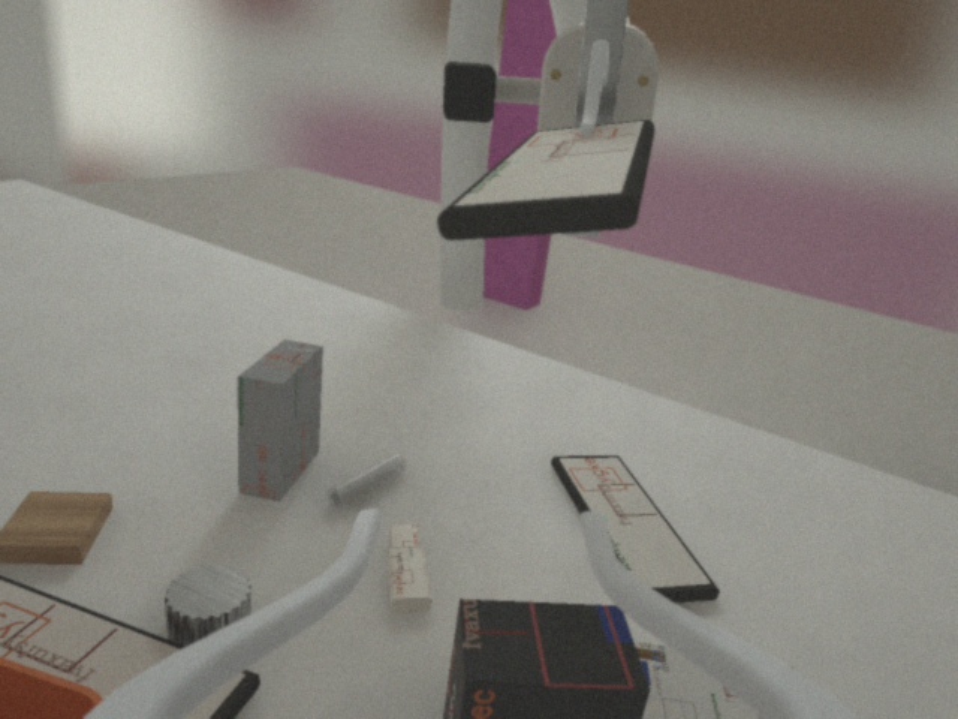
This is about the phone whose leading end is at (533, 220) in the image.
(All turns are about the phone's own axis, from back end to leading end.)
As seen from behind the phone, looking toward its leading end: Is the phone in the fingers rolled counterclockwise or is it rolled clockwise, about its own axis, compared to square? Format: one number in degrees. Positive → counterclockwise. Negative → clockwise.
-10.7
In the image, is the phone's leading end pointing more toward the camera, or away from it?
Toward
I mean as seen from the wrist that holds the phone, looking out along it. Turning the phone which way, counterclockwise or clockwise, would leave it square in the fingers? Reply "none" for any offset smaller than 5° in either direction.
Counterclockwise
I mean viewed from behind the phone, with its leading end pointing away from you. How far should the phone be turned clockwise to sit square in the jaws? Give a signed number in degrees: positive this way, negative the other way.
-10.7
